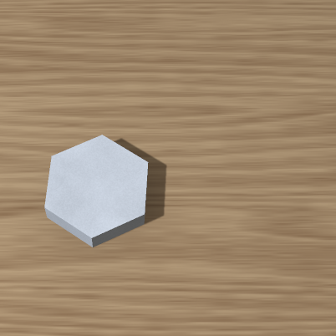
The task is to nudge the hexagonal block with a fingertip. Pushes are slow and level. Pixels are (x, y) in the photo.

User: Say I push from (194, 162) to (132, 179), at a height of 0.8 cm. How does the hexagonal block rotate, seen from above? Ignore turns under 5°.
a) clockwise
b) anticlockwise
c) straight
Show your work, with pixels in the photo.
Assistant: In the photo, it goes mostly left.
The center of mass is at (97, 189).
The push's line passes through the center of mass.
Pushing left, through the center of mass, slides it with almost no turn.
Answer: c
